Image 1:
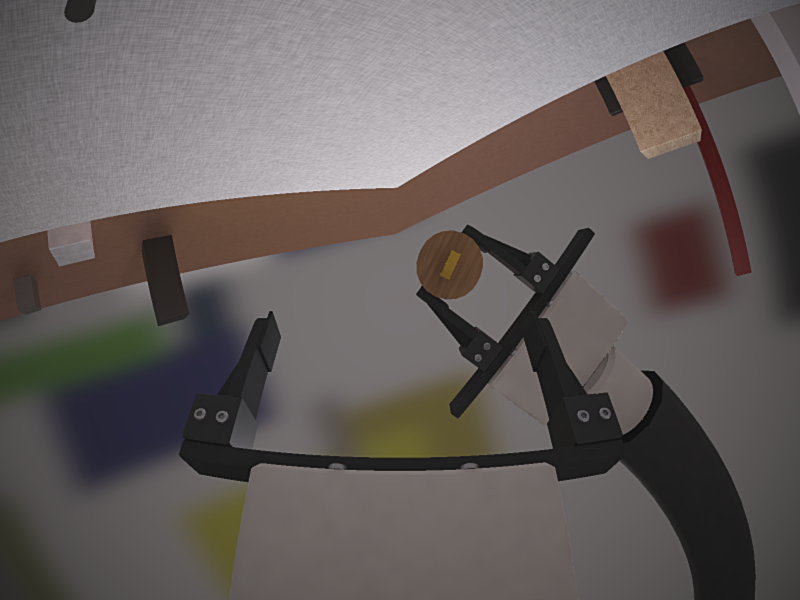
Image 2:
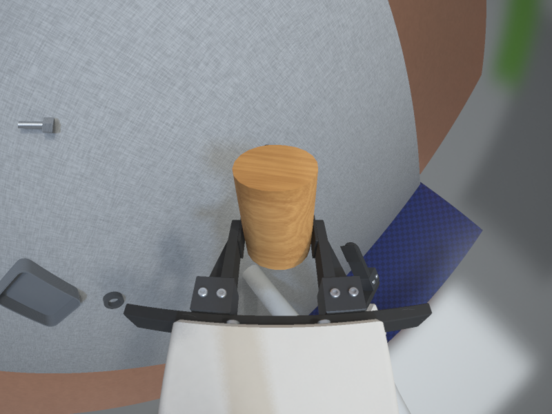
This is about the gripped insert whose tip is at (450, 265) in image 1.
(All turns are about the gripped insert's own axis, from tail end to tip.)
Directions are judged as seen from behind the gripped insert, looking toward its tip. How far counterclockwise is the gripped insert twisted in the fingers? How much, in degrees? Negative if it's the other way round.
-12.3
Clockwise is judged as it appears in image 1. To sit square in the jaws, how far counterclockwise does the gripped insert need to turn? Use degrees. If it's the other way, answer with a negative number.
-12.3
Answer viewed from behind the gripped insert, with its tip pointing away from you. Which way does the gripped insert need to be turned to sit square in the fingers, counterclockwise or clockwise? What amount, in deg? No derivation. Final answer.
Counterclockwise, 12.3°
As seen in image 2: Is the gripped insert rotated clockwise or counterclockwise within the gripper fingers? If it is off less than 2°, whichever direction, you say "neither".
Clockwise
